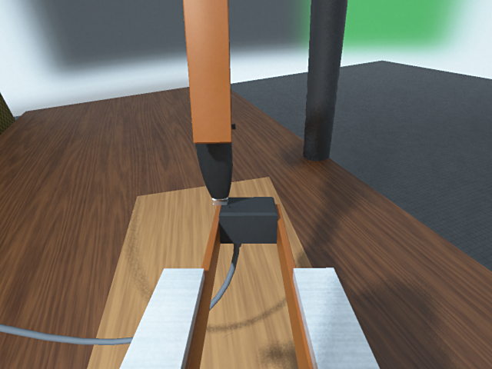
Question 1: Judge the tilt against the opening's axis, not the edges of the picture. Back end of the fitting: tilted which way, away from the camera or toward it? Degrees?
Toward the camera, 23°

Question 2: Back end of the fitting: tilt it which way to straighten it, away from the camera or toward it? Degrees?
Away from the camera, 23°

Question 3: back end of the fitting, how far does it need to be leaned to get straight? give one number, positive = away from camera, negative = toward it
+23°

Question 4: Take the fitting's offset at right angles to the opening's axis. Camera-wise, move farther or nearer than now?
Nearer

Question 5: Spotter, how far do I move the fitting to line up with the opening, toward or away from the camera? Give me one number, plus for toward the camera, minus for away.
+2.9 mm

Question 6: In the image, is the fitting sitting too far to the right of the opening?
No

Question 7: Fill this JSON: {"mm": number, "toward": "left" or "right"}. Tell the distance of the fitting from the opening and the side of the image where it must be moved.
{"mm": 7.6, "toward": "right"}

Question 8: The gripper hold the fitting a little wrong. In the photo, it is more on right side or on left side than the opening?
Left side

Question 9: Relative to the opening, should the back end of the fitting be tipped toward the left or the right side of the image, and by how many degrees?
Toward the right side, 2 degrees
